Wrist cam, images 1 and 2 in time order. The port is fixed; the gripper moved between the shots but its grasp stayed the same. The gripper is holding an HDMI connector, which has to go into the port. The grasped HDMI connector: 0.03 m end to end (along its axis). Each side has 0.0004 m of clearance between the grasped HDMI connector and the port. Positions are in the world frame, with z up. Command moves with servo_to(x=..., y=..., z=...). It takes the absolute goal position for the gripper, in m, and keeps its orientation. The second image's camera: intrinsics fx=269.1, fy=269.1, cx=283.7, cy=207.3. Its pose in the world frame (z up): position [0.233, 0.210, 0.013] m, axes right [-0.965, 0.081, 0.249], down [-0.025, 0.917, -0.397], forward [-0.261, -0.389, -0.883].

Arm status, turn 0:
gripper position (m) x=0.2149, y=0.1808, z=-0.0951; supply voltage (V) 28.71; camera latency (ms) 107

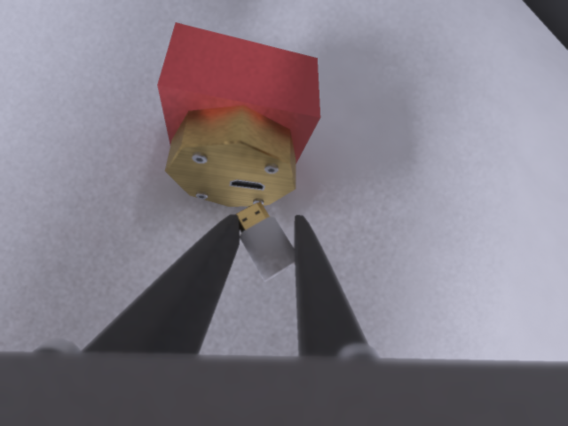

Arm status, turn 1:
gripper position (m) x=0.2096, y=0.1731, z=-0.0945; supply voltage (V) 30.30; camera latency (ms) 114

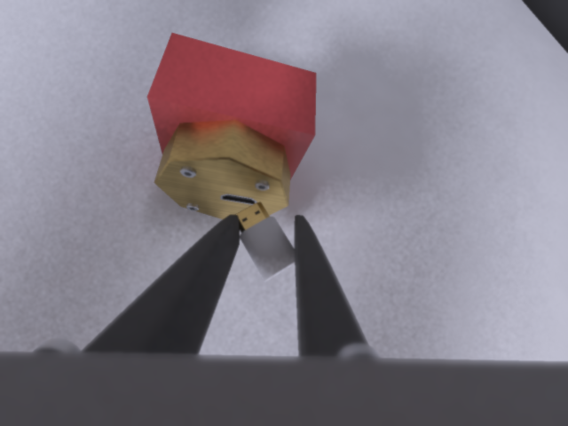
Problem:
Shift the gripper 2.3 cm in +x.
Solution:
servo_to(x=0.2326, y=0.1731, z=-0.0945)
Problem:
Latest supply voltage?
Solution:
30.30 V
